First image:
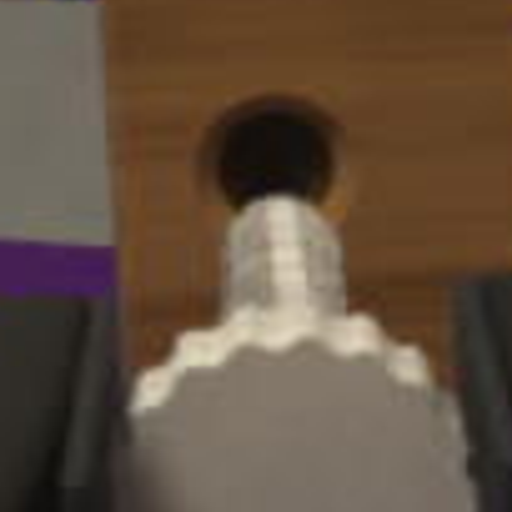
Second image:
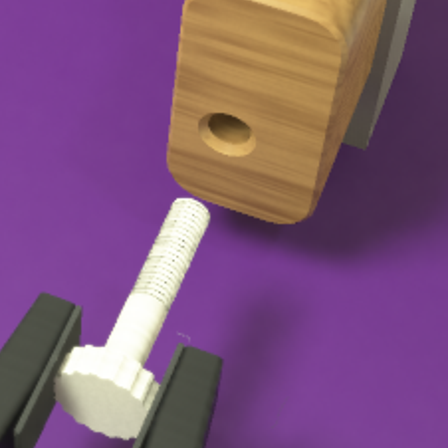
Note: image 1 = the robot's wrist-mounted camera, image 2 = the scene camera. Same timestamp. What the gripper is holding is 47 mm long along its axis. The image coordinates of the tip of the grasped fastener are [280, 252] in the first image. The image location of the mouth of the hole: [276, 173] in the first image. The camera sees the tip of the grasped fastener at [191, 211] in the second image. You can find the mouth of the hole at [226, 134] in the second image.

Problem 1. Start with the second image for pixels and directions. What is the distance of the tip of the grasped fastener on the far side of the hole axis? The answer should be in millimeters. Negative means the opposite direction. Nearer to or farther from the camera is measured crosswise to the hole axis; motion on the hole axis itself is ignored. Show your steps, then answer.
The second image: leading end at [191, 211], hole at [226, 134]
The first image: leading end at [280, 252], hole at [276, 173]
Let g be the gap along the axis, d the offset away from the second image's camera, and s the offset to the right in the second image
s ≈ 0.0 mm
In the second image it looks 16.4 mm out along the axis: 0.77 g + 0.64 d = 16.4
In the first image it looks 5.3 mm out along the axis: 0.25 g + 0.95 d + 0.18 s = 5.3
Solving: g = 21.3 mm, d = 0.0 mm
Answer: 0.0

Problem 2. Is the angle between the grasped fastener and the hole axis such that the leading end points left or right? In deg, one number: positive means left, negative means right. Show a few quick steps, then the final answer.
Leading end at [191, 211]
30 mm back along its center line: [136, 330]
If it were straight, that would be at [136, 330]
The difference has a component of 0.2 px left
At about 5.52 px/mm, that's 0.2 / 5.52 = 0.0 mm
Its back end leans asin(0.0 / 30) = 0° that way
Answer: 0
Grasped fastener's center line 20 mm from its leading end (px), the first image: [285, 346]
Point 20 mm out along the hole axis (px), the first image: [280, 247]
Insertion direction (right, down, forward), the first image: [0.00, -0.30, 0.95]
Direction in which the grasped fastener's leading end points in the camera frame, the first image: [0.01, -0.31, 0.95]
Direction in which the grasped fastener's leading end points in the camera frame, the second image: [0.41, -0.67, 0.62]
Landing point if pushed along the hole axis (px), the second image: [226, 134]
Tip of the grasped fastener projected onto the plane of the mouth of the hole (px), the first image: [276, 173]
